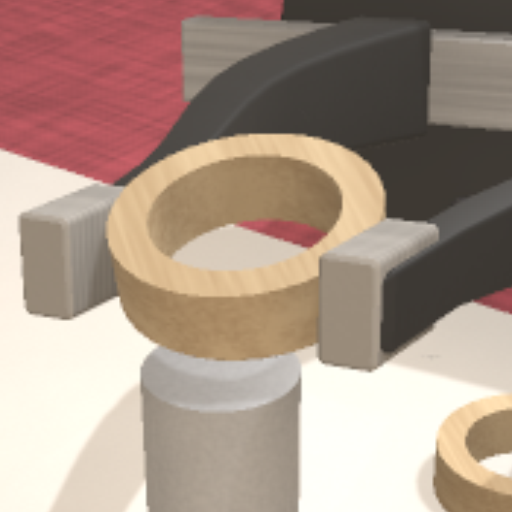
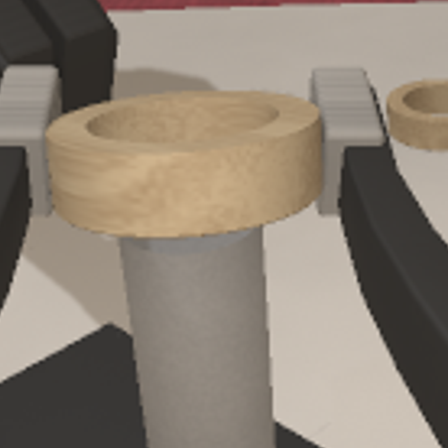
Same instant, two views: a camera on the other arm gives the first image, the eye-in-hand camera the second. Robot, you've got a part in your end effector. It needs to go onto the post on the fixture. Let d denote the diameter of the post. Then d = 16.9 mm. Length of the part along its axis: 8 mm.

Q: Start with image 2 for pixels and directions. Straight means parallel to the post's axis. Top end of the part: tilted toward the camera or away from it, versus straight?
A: Away

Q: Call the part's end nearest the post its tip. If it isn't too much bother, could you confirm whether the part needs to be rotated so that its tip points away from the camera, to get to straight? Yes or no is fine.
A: Yes

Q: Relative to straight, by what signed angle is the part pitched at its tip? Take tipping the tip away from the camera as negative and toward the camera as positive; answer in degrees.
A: +11°

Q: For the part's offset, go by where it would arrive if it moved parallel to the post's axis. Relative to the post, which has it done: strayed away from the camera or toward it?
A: toward

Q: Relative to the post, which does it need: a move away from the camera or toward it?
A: away
